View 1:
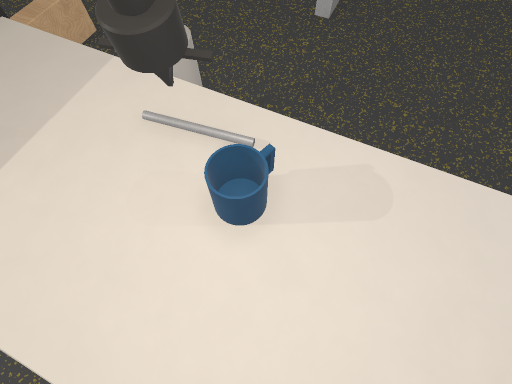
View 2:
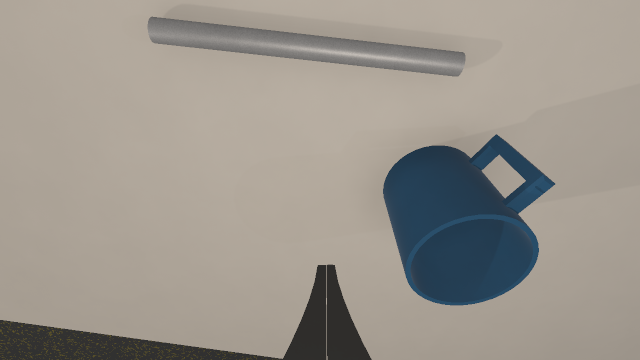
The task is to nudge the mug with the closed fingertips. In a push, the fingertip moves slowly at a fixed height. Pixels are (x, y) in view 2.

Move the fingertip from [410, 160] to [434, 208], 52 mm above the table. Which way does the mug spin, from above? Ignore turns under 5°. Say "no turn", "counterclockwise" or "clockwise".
counterclockwise

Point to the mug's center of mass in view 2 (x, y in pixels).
[449, 209]
